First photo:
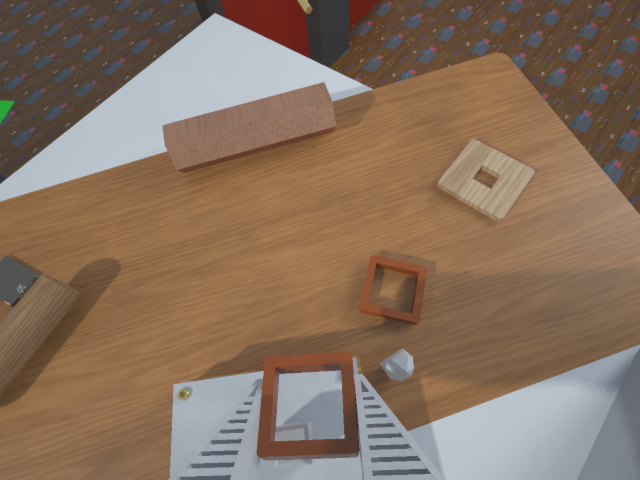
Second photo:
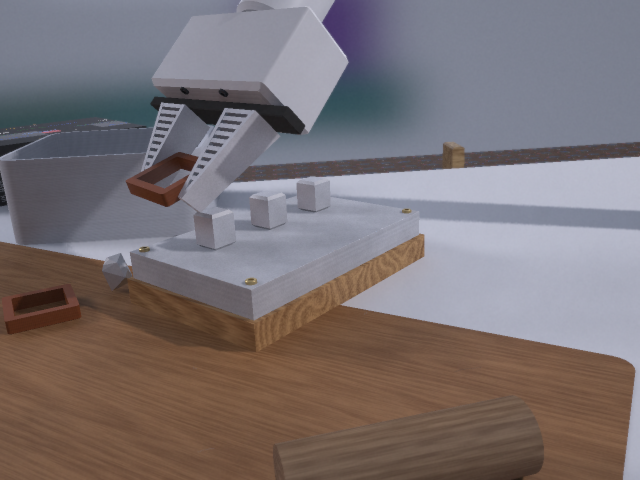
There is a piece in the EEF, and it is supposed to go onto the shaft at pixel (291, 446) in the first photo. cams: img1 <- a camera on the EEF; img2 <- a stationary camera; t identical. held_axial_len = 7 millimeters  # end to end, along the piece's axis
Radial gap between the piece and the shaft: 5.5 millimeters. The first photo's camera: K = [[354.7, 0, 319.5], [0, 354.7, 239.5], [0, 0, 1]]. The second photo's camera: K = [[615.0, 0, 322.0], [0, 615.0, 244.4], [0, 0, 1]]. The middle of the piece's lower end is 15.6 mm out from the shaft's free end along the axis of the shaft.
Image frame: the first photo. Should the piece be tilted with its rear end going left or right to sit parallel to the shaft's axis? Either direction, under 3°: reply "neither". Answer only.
right

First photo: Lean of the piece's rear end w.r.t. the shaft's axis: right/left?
left

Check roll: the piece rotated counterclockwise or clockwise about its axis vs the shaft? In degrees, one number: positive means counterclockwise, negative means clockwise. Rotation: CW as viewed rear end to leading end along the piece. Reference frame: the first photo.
-5

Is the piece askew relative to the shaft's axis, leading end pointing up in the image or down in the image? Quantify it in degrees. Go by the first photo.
down, 16°

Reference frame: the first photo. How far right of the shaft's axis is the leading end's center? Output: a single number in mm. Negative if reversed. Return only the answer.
9.1

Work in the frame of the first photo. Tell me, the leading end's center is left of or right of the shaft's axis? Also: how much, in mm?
right, 9.1 mm

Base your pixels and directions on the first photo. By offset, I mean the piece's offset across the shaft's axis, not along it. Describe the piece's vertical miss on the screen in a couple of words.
Too far up

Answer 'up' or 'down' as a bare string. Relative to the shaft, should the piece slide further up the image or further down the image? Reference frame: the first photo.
down
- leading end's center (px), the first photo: [310, 406]
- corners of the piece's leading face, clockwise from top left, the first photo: [269, 363], [352, 358], [360, 457], [261, 461]
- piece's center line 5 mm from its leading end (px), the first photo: [308, 402]
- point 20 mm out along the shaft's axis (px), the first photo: [283, 452]
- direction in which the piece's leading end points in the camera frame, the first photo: [0.13, 0.65, 0.75]
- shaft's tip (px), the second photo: [213, 210]
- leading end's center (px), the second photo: [175, 184]
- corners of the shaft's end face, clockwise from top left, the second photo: [197, 211], [214, 206], [228, 209], [212, 214]
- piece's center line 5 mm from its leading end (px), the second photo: [172, 175]
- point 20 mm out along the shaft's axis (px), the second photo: [209, 173]
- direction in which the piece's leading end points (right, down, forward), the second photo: [0.20, 0.82, 0.54]
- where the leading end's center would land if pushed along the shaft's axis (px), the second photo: [179, 213]
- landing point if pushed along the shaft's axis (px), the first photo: [313, 405]
